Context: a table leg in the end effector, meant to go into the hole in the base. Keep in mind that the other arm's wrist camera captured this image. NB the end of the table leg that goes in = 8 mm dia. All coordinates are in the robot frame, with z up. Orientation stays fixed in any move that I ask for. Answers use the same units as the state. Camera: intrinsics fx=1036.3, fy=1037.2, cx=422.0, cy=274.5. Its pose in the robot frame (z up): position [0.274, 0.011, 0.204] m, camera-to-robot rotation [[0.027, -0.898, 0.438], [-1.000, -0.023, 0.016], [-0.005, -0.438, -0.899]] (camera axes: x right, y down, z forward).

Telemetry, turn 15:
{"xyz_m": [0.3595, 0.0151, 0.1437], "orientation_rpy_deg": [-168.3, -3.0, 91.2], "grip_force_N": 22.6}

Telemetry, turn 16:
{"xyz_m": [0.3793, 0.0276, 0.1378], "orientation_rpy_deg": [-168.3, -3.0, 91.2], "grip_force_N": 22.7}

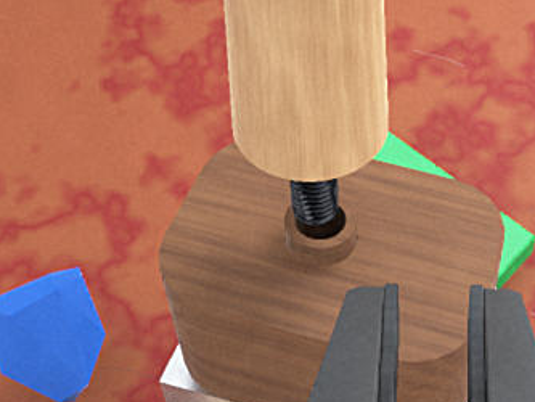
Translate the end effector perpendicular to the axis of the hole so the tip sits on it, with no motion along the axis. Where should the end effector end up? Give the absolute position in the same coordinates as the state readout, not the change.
[0.3779, 0.0266, 0.1380]
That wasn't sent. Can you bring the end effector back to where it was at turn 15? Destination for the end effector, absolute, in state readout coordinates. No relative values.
[0.3595, 0.0151, 0.1437]
